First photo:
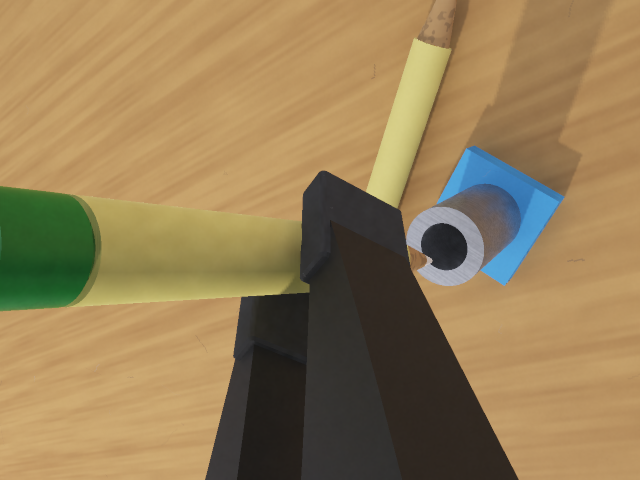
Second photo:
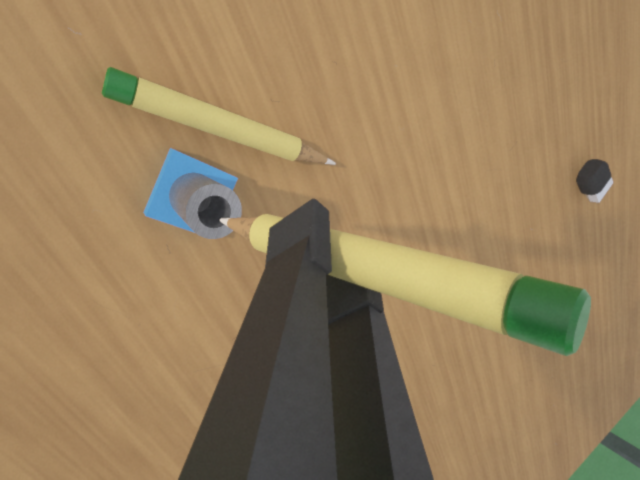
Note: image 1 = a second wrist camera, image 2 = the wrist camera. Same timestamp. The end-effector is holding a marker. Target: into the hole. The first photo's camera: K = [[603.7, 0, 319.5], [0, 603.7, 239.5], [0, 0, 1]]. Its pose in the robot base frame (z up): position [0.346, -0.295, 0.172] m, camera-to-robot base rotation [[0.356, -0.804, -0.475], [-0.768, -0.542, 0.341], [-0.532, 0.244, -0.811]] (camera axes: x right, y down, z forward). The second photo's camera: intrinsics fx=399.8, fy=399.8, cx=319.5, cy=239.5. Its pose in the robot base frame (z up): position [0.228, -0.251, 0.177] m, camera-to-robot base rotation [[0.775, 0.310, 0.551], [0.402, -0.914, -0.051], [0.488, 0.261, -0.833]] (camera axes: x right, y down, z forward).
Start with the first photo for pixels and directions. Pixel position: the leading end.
[430, 260]
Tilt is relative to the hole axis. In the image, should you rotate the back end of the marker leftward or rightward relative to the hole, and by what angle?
Rightward, 2°
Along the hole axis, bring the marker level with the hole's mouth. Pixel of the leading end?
[446, 249]
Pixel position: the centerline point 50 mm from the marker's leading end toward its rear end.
[326, 257]
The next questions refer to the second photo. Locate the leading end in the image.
[221, 220]
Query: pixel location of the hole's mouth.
[214, 212]
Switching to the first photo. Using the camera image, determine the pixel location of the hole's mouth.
[443, 246]
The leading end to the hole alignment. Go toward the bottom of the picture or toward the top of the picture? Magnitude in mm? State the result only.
Up, 0.6 mm
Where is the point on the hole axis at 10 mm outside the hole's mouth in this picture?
[429, 256]
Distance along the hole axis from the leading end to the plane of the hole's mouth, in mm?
11.3 mm
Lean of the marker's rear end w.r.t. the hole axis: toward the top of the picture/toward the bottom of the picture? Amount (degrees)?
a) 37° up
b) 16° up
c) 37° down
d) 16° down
b
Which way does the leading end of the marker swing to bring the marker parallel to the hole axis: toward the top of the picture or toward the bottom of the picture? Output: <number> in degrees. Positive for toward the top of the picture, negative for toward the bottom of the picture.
16
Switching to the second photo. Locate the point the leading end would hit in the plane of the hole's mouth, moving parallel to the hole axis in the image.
[213, 213]
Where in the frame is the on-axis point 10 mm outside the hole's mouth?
[221, 217]
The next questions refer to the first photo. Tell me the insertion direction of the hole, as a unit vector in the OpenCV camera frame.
[0.53, -0.24, 0.81]
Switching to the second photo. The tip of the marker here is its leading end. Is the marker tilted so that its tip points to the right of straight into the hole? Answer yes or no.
no
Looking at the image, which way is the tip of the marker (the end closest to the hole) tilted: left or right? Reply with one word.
left
